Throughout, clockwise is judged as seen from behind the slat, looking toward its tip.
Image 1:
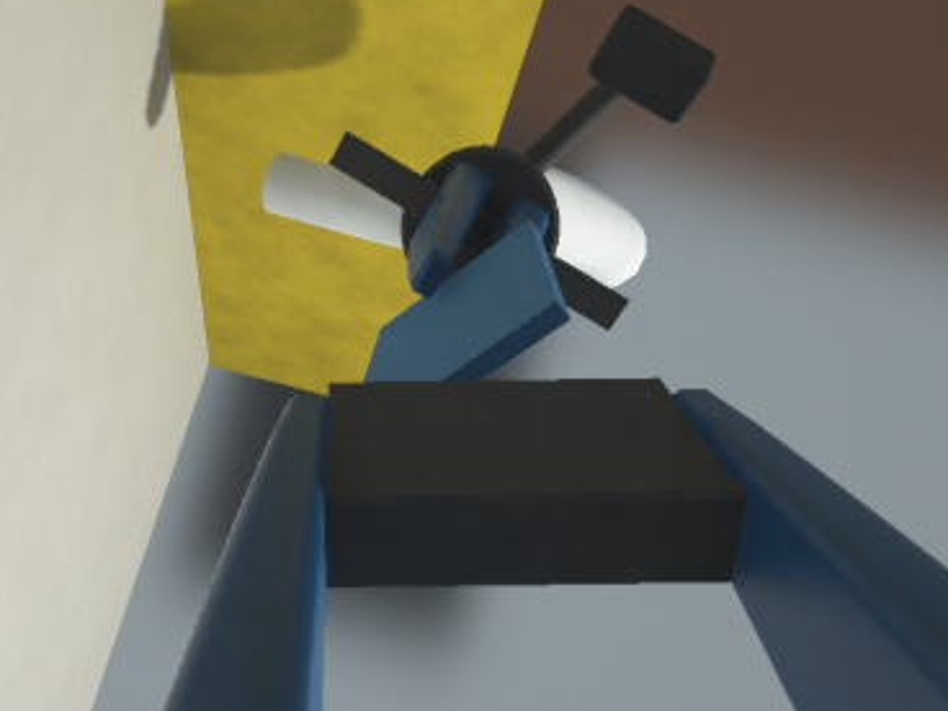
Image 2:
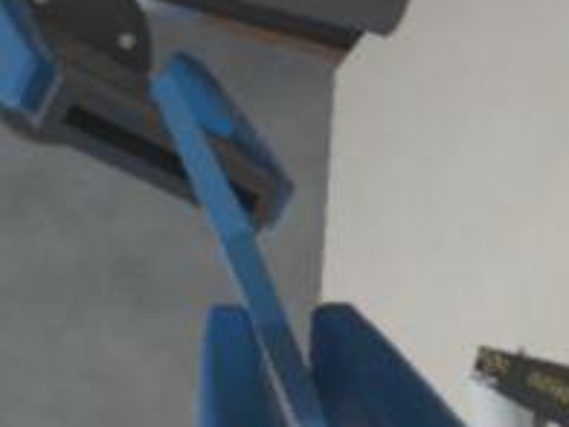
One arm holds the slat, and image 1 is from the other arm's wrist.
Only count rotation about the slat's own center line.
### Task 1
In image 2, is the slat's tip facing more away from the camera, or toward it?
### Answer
away

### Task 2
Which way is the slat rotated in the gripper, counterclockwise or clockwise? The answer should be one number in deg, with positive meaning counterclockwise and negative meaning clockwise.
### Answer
23

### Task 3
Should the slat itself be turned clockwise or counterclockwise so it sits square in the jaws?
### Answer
clockwise
